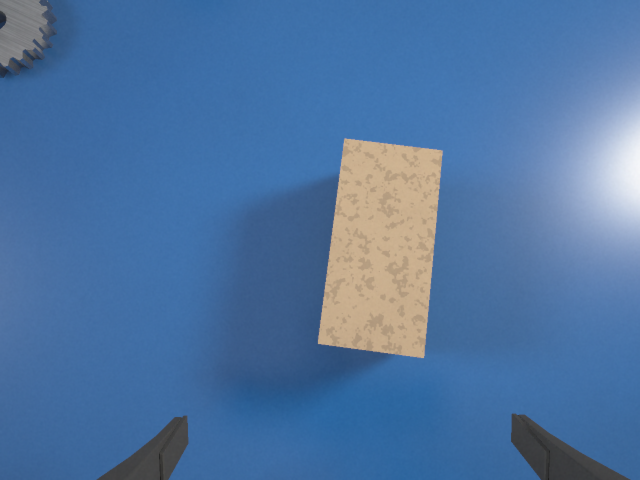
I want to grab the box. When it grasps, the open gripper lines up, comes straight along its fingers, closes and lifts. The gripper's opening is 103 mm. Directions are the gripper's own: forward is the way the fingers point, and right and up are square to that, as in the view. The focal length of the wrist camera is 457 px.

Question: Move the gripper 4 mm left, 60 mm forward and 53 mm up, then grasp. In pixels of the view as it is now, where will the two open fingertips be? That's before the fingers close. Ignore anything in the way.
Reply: (214, 245) and (448, 243)

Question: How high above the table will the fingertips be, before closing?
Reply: 12 mm

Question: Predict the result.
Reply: It's held firmly, and lifts cleanly.
